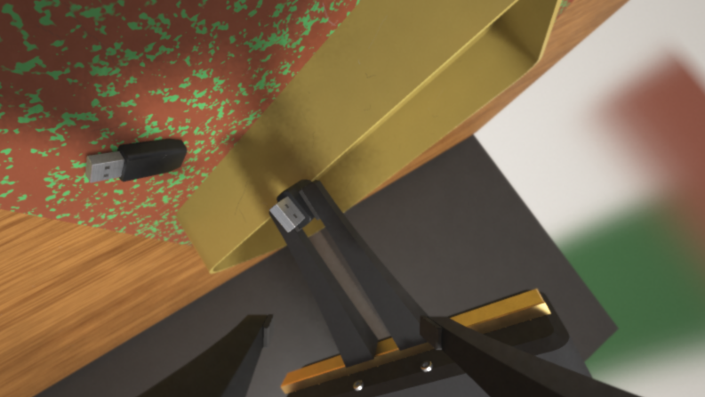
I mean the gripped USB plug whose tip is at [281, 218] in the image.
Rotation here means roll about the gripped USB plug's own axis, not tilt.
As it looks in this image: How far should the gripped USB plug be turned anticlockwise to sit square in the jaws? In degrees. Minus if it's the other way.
-7

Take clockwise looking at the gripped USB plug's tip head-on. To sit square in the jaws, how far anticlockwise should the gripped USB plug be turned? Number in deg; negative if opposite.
-7

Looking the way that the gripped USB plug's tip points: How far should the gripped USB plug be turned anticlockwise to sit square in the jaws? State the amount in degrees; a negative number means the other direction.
7

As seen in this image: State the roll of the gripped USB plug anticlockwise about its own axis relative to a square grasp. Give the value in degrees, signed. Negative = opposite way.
7
